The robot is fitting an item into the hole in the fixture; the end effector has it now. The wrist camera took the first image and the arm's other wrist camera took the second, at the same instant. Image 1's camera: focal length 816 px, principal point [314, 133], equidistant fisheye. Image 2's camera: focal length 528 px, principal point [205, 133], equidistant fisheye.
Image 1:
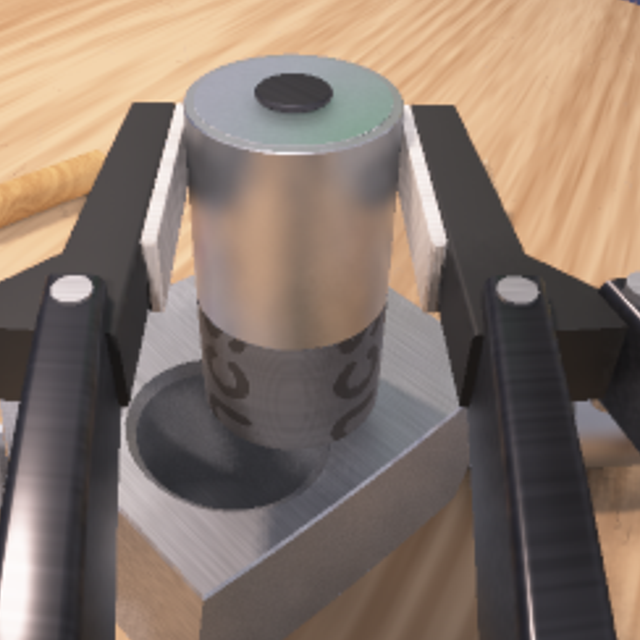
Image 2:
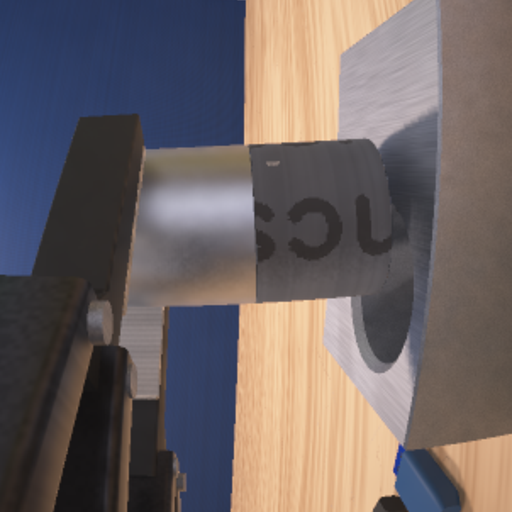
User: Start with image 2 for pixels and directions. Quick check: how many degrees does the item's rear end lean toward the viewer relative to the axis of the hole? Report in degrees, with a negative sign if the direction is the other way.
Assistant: -5.5
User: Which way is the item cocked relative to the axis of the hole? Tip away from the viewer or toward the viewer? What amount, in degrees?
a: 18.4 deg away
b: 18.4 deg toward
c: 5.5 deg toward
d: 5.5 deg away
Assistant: c
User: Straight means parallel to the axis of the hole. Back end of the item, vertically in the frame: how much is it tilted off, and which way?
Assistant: 5.1°, down
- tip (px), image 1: [291, 384]
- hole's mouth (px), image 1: [228, 429]
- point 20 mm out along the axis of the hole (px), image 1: [238, 352]
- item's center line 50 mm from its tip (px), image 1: [293, 160]
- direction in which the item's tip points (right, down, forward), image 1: [-0.02, 0.88, 0.48]
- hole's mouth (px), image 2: [377, 286]
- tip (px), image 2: [370, 216]
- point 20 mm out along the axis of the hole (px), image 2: [287, 286]
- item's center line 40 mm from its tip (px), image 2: [180, 227]
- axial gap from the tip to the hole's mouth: 3.1 mm
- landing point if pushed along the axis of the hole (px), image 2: [384, 216]
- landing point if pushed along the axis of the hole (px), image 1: [289, 395]
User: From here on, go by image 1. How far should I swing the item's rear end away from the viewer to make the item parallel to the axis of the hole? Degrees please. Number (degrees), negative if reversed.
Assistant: 1.5
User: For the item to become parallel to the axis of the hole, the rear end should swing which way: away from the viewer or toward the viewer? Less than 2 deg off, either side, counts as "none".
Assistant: none
